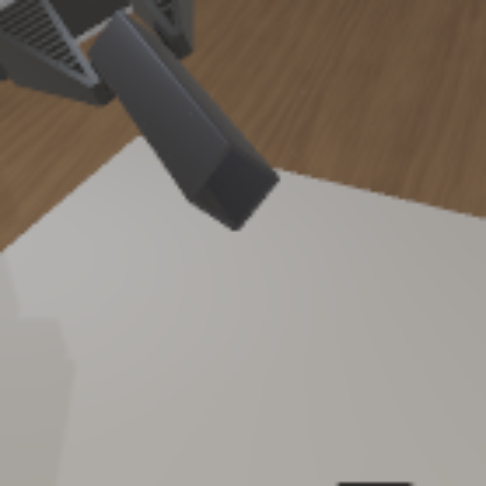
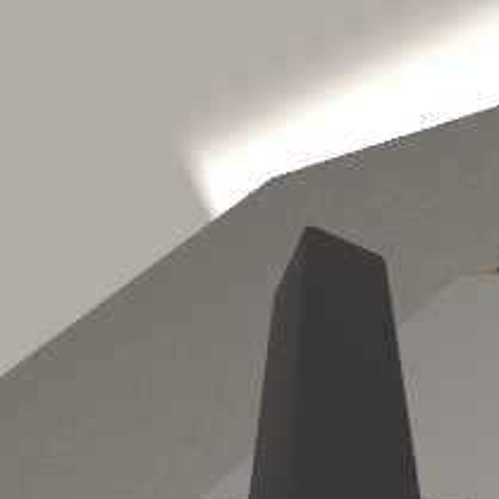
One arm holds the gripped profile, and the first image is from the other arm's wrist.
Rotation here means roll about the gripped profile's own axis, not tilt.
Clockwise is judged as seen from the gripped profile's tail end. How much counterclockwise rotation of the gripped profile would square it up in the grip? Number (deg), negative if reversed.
+25
